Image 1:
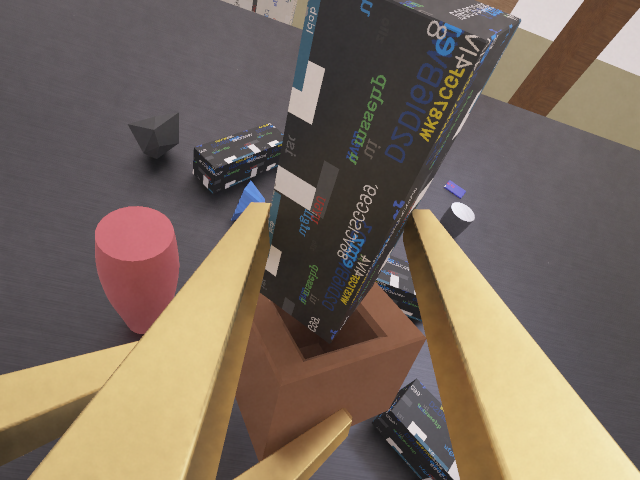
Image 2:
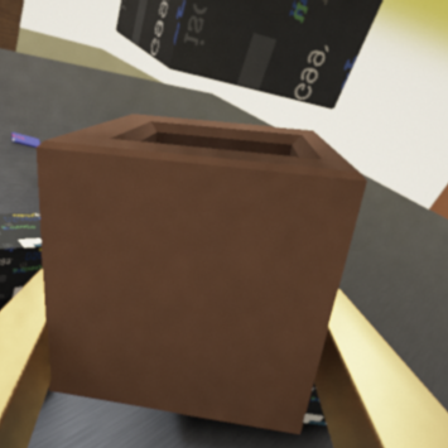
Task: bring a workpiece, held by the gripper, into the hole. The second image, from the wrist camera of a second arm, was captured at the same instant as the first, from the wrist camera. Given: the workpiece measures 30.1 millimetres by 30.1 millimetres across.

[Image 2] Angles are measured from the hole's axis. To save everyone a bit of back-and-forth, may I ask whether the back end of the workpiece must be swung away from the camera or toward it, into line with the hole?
Away

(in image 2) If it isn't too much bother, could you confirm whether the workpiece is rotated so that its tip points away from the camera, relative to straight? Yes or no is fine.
Yes

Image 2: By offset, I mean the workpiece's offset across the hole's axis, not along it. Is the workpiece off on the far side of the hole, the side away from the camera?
No

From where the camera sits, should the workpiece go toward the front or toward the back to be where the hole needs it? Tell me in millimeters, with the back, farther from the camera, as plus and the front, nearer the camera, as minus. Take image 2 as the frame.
+5.1 mm

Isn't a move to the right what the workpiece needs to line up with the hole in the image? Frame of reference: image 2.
Yes

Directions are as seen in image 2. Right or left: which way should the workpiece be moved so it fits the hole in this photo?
right

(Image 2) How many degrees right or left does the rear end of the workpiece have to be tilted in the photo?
12° left.

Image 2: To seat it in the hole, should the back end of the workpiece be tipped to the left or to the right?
left

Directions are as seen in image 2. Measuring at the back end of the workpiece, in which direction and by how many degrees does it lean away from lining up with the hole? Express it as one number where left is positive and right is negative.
-12°
